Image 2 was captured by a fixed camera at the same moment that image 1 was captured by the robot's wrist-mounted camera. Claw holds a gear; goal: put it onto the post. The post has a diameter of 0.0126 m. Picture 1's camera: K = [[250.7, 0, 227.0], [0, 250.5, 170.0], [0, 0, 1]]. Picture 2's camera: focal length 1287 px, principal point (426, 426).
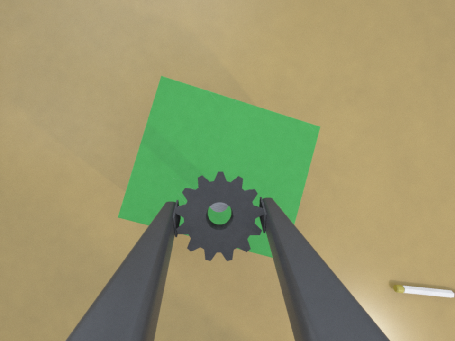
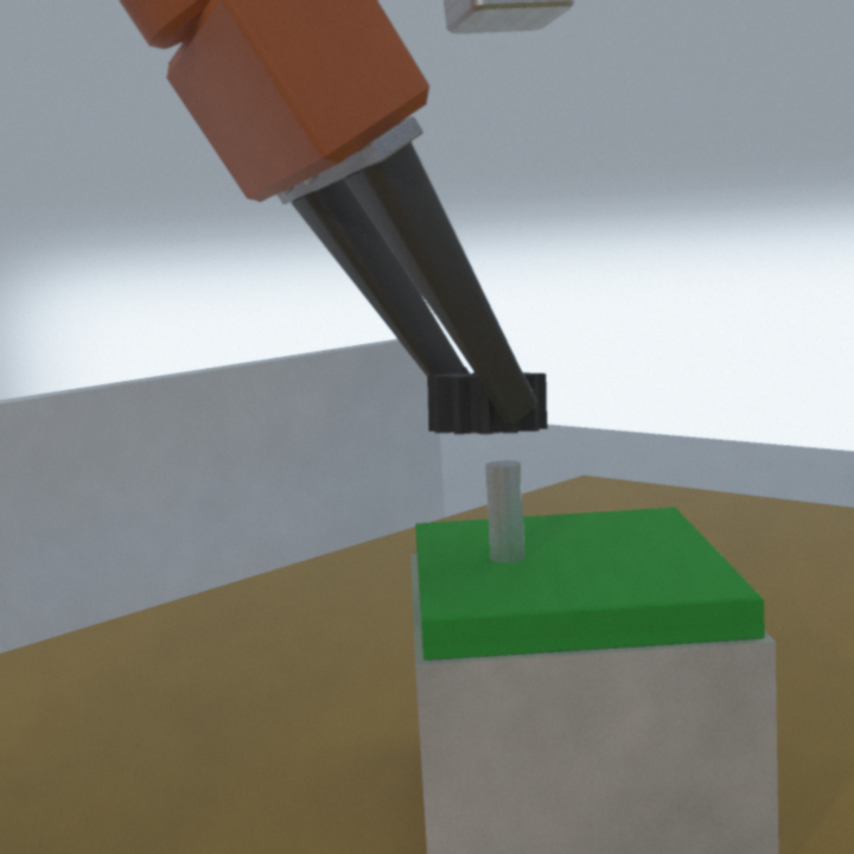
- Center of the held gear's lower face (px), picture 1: (219, 212)
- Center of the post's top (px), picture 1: (219, 201)
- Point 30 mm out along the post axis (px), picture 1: (223, 207)
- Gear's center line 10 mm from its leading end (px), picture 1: (219, 214)
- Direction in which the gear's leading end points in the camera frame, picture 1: [-0.03, 0.08, 1.00]
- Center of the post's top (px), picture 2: (502, 463)
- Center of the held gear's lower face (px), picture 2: (488, 429)
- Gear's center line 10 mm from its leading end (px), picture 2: (487, 401)
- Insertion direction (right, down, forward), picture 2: [0.06, 0.98, 0.16]
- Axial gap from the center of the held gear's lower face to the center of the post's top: 13 mm
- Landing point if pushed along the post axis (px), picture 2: (489, 465)
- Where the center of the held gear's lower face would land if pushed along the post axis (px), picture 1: (217, 209)
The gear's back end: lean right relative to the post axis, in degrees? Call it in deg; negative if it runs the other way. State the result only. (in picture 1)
-4
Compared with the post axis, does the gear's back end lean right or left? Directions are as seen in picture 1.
Left
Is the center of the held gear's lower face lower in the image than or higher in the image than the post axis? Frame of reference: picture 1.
Lower
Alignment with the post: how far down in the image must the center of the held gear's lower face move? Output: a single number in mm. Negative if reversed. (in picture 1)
-5
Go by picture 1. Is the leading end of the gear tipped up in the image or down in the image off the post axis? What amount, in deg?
3 deg down
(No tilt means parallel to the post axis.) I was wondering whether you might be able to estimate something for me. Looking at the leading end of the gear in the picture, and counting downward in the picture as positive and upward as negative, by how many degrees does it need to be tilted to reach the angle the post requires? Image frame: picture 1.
-3°
